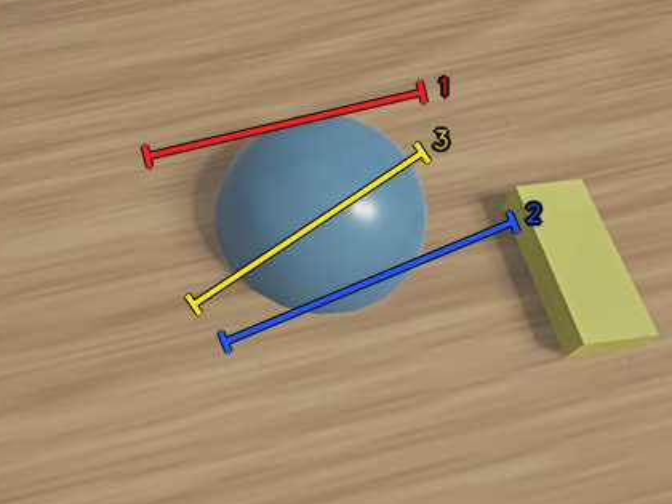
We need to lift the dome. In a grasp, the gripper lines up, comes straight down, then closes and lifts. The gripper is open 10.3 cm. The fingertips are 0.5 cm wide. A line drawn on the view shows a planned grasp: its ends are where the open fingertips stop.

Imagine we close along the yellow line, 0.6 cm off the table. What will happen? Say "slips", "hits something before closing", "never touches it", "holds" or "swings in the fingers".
holds
